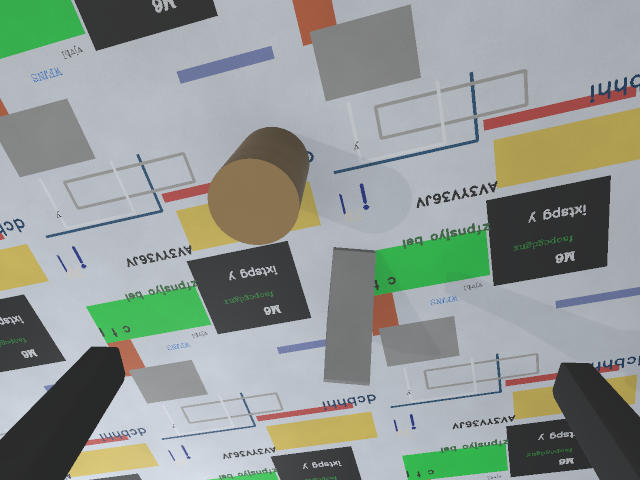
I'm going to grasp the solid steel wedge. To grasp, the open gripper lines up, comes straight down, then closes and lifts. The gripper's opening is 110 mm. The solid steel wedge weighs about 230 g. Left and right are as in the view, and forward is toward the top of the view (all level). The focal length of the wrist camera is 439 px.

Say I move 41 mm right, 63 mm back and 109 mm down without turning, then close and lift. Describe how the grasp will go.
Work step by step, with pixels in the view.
Open fingertips: (311, 315) and (518, 322)
Their height above the table: 15 mm
Way in: clear.
The fingers overlap it by 26 mm from their tips.
Width at the pads: 22 mm
Once gripped, the pads press on it head-on.
Weight: about 230 g
Center of mass: (349, 316), 2 mm horizontally from the middle of where it's gripped
The pads can hold that.
Answer: It's held firmly, and lifts cleanly.

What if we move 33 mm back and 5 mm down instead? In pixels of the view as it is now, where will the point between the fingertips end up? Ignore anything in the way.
(333, 442)
